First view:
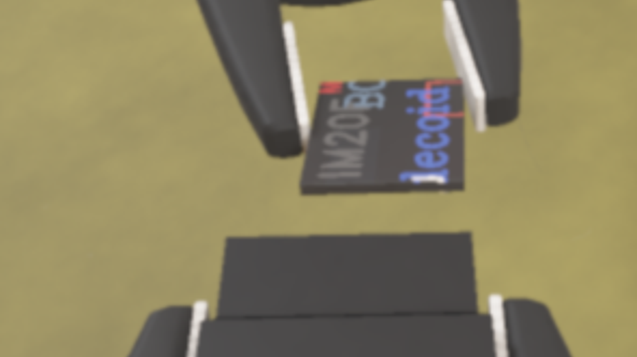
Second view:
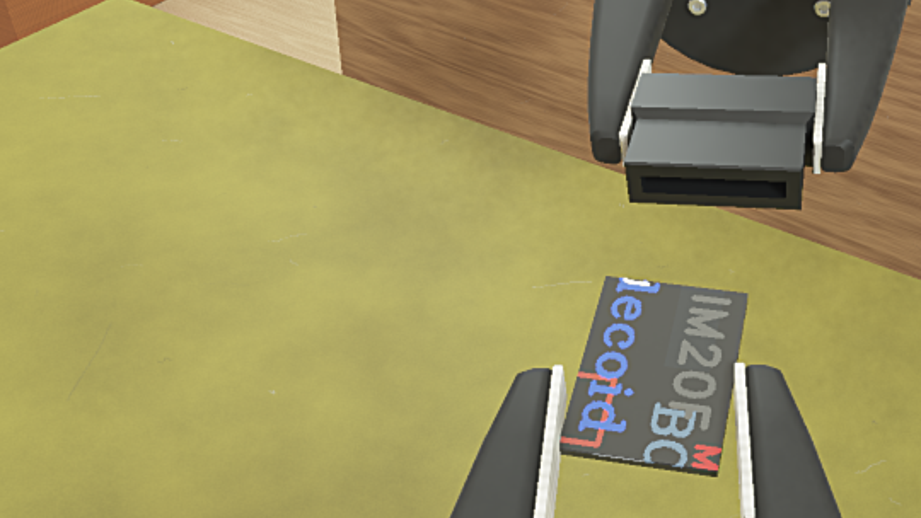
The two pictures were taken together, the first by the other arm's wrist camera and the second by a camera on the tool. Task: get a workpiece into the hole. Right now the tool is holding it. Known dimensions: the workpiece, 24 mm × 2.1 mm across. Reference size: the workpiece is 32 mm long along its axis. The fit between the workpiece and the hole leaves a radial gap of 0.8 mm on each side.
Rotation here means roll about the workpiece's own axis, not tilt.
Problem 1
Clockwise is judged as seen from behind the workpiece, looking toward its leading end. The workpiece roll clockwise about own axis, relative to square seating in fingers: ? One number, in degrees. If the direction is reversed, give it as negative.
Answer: -2

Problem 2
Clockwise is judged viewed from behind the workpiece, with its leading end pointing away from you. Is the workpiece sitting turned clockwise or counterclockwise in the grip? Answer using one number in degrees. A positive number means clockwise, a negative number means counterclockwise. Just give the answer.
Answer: -2
